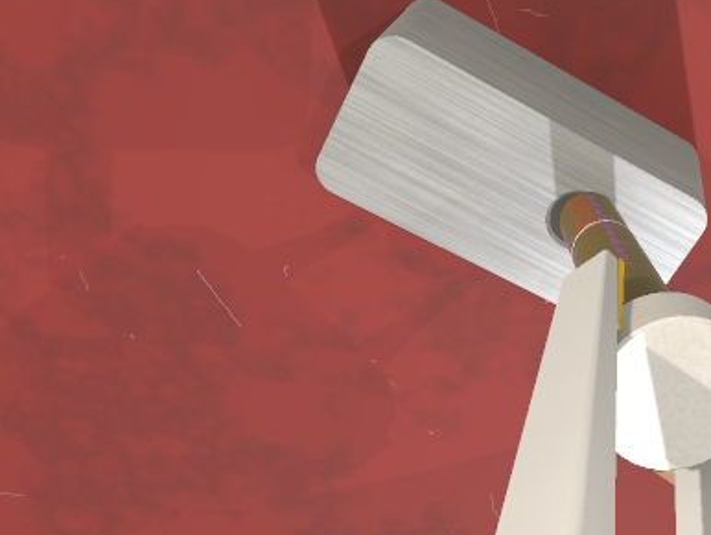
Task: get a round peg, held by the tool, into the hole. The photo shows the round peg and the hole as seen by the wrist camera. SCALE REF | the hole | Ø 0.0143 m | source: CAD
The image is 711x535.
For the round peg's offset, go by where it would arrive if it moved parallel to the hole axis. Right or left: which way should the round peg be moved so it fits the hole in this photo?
left

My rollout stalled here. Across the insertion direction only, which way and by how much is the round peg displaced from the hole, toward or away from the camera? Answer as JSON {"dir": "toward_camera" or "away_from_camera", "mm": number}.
{"dir": "toward_camera", "mm": 2.1}

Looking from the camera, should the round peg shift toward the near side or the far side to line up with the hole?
Far side

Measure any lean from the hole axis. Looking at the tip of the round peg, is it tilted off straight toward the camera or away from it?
Away

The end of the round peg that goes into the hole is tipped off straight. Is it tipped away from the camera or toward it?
away

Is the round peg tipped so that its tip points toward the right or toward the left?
Its tip points toward the left.

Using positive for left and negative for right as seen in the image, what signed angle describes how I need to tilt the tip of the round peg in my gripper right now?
-9°

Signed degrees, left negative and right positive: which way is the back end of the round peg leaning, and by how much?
+9°
